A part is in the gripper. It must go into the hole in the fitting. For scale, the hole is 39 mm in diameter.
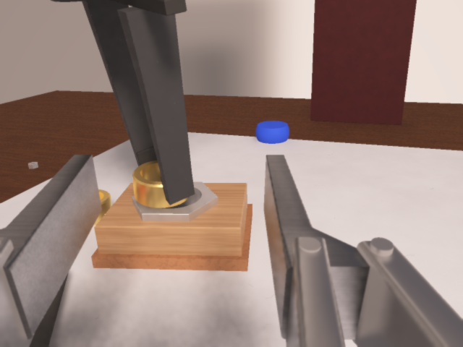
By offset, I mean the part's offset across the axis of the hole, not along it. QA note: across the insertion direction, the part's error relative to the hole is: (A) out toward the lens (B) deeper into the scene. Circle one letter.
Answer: A
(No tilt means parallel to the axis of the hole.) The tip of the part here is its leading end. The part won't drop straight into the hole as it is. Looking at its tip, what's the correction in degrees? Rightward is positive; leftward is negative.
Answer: +3°
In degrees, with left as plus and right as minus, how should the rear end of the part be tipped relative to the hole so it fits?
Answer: +3°
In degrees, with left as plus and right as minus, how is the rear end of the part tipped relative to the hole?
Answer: -3°
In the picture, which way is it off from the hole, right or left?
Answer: left
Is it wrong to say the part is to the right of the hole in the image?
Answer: Yes
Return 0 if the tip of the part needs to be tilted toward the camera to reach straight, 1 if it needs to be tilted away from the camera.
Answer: 0
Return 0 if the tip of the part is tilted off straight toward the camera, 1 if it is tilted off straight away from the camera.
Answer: 1
